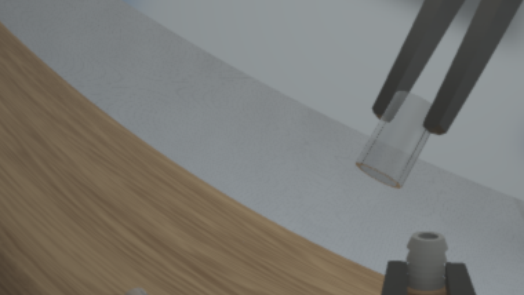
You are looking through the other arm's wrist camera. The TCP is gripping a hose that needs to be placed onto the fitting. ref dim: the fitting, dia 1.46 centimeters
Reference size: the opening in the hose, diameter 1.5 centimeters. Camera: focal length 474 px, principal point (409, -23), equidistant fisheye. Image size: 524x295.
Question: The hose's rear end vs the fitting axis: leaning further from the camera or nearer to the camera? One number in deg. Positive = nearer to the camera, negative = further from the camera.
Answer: -24

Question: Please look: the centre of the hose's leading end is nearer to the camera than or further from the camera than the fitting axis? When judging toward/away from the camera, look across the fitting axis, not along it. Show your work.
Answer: Leading end at (378, 176), fitting at (428, 236)
Gap along the axis ≈ 19.8 mm
Pushed straight on, it lands at (375, 227)
Its miss has a component of 6.3 px further from the camera
Scale that way ≈ 0.82 px/mm
Offset = 6.3 / 0.82 = 7.7 mm
Answer: further

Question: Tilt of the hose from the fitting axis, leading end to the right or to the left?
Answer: left

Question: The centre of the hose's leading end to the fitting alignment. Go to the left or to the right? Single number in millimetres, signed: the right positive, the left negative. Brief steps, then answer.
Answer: Leading end at (378, 176), fitting at (428, 236)
Gap along the axis ≈ 19.8 mm
Pushed straight on, it lands at (375, 227)
Its miss has a component of 53.0 px to the left
Scale that way ≈ 2.82 px/mm
Offset = 53.0 / 2.82 = 18.8 mm
Answer: 18.8

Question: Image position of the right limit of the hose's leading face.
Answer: (401, 187)

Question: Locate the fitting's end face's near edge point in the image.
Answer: (428, 241)

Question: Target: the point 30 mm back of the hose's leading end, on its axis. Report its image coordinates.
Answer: (415, 109)

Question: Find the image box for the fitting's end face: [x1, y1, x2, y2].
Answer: [411, 231, 444, 241]

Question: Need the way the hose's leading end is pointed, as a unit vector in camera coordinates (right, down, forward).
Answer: [-0.45, 0.70, -0.55]
